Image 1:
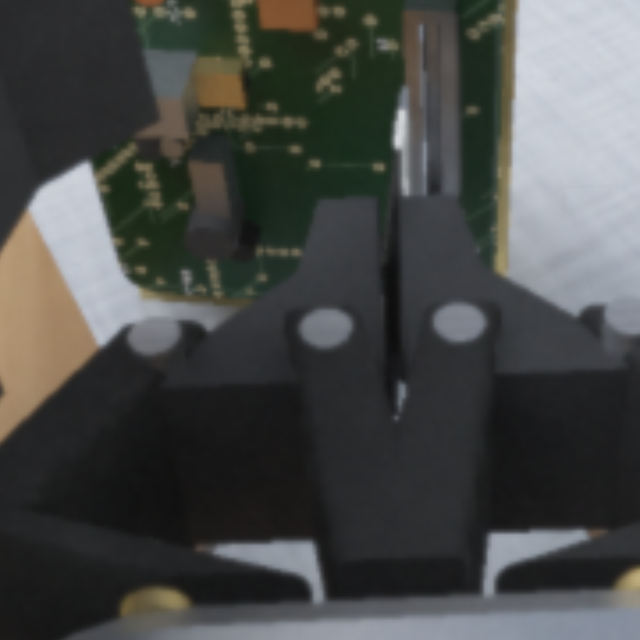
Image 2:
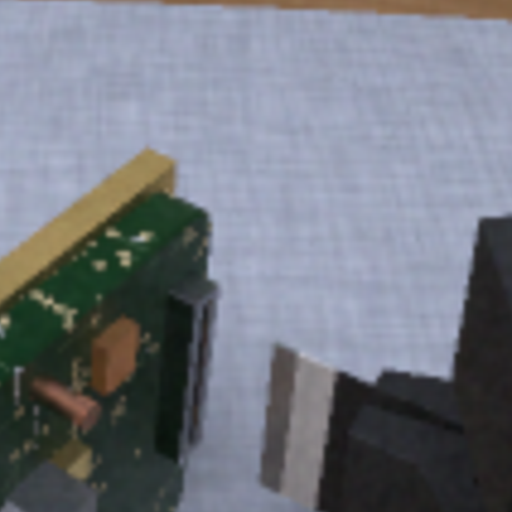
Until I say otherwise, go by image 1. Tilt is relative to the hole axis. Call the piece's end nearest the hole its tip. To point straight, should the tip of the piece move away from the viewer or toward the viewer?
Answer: toward
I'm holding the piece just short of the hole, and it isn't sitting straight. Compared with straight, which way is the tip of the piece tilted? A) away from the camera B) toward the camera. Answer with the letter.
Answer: A
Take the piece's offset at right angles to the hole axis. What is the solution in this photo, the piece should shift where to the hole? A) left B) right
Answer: B
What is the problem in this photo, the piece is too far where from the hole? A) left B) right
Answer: A
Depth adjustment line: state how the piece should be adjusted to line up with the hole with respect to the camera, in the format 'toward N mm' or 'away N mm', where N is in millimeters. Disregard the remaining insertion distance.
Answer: away 1.5 mm
